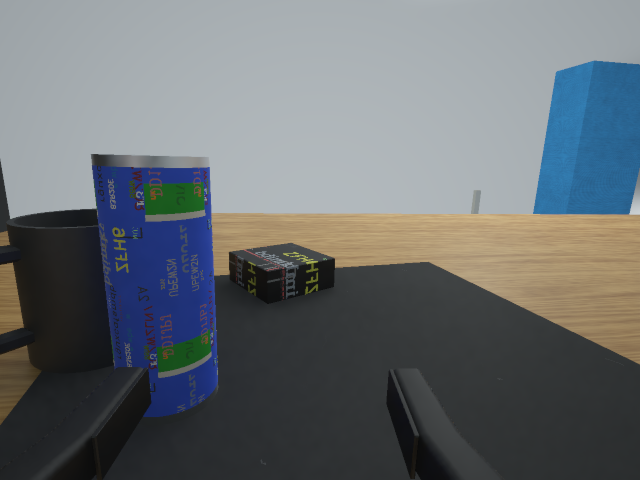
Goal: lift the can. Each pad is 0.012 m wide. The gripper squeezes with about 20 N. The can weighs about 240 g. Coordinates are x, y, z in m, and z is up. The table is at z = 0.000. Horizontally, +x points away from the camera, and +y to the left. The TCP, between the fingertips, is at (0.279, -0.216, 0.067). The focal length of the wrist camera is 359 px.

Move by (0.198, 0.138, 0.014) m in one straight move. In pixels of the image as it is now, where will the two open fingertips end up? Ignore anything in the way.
(91, 218) and (179, 220)

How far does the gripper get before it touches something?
About 0.079 m

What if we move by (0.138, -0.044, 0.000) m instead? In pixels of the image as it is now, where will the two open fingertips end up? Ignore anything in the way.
(309, 260) and (414, 262)

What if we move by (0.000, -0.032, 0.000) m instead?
(255, 387) and (489, 388)

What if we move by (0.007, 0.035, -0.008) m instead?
(54, 389) and (276, 390)

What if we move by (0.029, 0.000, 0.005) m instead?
(184, 326) and (374, 328)

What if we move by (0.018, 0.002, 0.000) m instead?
(169, 353) and (373, 355)

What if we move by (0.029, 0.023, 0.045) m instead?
(112, 219) and (316, 224)

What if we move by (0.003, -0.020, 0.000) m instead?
(220, 381) and (449, 381)

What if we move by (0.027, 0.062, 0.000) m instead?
(17, 336) and (211, 337)
